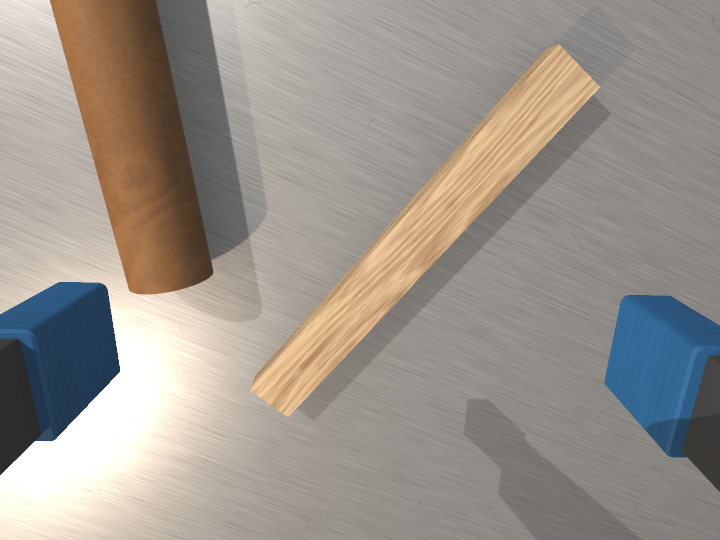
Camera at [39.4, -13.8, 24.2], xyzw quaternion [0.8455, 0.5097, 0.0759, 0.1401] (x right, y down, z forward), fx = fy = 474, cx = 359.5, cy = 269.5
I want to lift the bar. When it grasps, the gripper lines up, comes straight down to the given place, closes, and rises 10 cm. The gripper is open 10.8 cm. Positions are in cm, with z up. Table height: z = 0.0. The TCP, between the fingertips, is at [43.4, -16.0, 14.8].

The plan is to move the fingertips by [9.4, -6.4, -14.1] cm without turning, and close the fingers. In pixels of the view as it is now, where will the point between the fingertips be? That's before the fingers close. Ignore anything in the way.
[342, 403]

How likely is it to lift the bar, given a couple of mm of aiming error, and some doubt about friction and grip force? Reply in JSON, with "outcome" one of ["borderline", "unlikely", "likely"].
{"outcome": "unlikely"}

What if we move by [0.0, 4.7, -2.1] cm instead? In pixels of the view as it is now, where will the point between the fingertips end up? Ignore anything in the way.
[531, 216]
